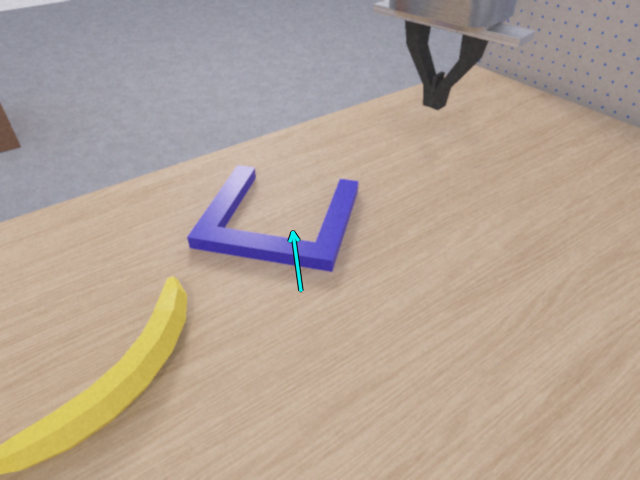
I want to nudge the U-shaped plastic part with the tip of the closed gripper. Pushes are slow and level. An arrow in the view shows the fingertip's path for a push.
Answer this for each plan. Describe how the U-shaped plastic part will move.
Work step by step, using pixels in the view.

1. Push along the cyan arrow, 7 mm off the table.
Center of mass: (274, 221)
Path: (300, 290) to (293, 232)
Looking along the push, its line passes 17 mm right of the center of mass.
Pushing on the right turns it counterclockwise.
Answer: It slides, and turns counterclockwise by about 10° (seen from above).
